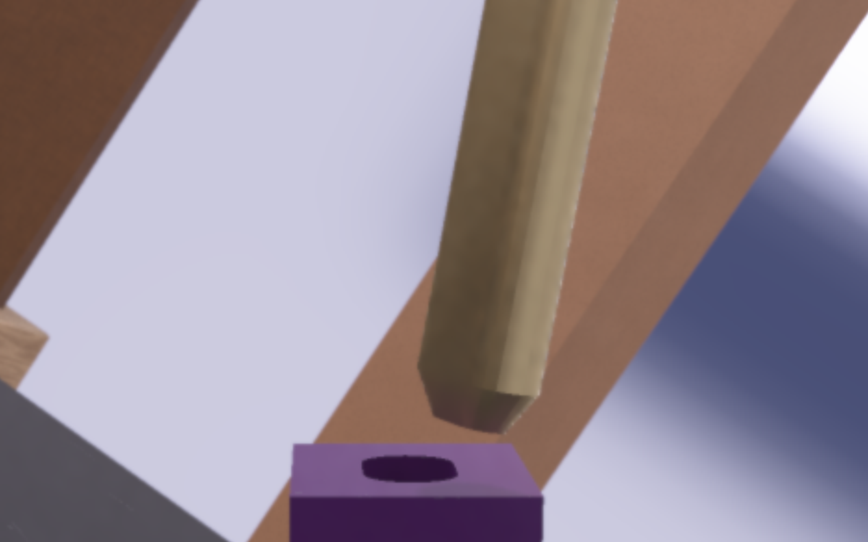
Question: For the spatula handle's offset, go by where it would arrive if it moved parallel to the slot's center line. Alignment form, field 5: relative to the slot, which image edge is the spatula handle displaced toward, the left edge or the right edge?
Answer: Right edge

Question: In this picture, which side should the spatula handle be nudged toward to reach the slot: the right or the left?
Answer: It should be nudged toward the left.

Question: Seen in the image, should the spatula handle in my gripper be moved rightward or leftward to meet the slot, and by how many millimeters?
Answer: Leftward, 5.5 mm

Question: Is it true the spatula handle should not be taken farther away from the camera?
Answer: No

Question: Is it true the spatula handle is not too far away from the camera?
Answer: Yes

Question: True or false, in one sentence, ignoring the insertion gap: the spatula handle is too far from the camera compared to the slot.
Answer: False, it is not too far from the camera.

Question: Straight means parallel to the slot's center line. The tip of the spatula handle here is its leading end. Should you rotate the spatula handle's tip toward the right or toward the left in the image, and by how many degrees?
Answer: Toward the right, 9.8°

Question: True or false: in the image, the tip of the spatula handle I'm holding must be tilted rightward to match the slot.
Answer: True

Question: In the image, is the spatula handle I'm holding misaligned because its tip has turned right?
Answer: No
